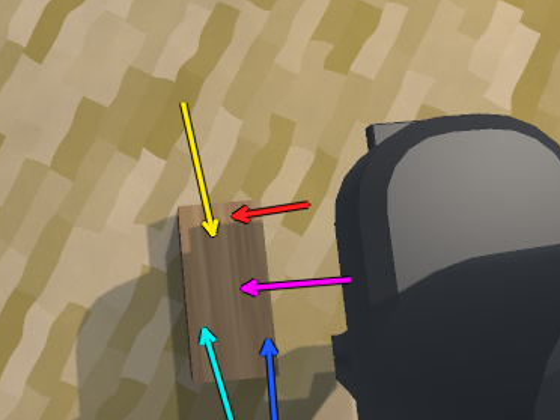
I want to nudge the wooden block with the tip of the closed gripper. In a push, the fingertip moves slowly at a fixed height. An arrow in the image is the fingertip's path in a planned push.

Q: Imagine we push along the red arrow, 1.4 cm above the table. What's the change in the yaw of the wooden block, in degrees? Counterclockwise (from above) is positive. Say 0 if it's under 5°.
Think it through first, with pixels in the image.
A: The push goes from (307, 204) to (234, 216).
In the image, it goes mostly left.
The center of mass is at (224, 290).
The push's line passes above the center of mass.
Pushing left, above the center of mass, turns it counterclockwise.
Answer: 20
